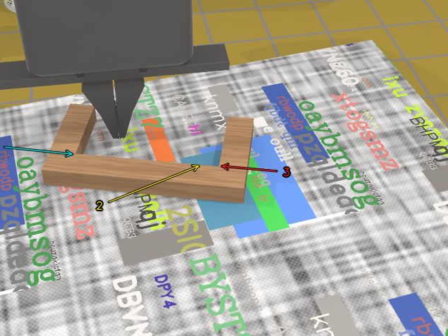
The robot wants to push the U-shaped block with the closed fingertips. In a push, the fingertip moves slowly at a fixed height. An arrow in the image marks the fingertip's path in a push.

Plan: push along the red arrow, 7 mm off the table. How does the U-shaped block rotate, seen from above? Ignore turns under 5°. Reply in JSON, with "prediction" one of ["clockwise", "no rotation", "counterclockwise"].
{"prediction": "no rotation"}
